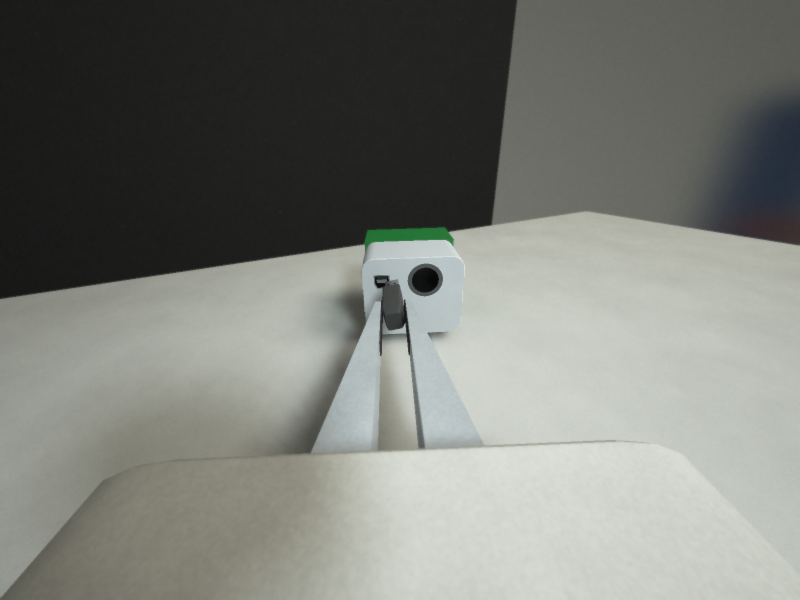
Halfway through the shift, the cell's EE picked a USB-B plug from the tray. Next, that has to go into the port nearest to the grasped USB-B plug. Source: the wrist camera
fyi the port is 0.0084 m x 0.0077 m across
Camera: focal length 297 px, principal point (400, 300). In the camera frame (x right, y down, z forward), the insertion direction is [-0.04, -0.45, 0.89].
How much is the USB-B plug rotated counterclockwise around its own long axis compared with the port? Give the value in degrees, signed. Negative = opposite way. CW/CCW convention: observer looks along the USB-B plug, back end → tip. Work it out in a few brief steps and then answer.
Across its tip, its midline runs from (386, 287) to (399, 284)
Matched to the port, that would run from (386, 285) to (399, 285)
So it's rolled about 10° counterclockwise
Final answer: +10
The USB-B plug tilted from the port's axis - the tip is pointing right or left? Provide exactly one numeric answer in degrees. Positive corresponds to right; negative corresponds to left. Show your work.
Tip at (392, 285)
30 mm back along its center line: (393, 308)
If it were straight, that would be at (393, 308)
The difference has a component of 0.0 px right
At about 1.91 px/mm, that's 0.0 / 1.91 = 0.0 mm
Its back end leans asin(0.0 / 30) = 0° that way
Final answer: 0
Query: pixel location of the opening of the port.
(381, 281)
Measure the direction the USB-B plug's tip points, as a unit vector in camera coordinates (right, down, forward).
[-0.04, -0.45, 0.89]
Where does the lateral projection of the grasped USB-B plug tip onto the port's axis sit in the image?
(381, 282)
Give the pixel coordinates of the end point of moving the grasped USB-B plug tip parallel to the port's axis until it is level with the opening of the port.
(392, 285)
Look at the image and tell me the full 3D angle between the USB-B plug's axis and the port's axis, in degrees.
0
